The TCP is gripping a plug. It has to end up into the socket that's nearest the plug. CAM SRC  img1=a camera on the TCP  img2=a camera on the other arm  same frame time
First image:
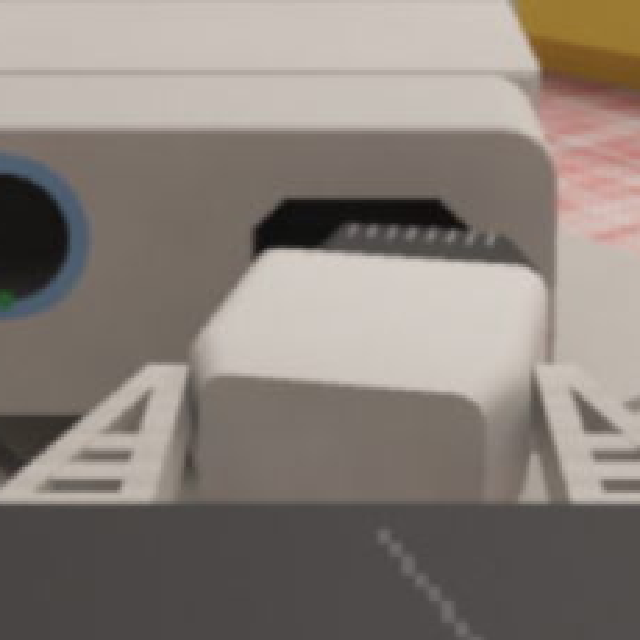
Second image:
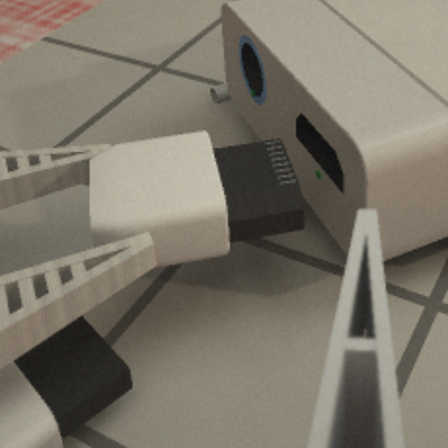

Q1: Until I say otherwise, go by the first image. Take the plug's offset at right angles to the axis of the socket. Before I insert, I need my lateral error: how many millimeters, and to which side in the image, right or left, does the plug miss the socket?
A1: 7 mm, right

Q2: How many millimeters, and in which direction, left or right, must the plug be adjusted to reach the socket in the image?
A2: 7 mm, left

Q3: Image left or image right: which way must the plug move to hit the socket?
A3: Image left

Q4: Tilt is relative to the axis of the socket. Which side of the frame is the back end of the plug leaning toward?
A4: Left

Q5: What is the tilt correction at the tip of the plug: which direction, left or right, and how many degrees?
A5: Left, 11°

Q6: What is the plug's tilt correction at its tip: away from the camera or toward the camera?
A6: The tip needs 2° toward the camera.

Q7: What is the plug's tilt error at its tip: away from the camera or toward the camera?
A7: The tip is off by 2° away from the camera.

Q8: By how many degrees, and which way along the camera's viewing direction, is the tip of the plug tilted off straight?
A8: 2° away from the camera
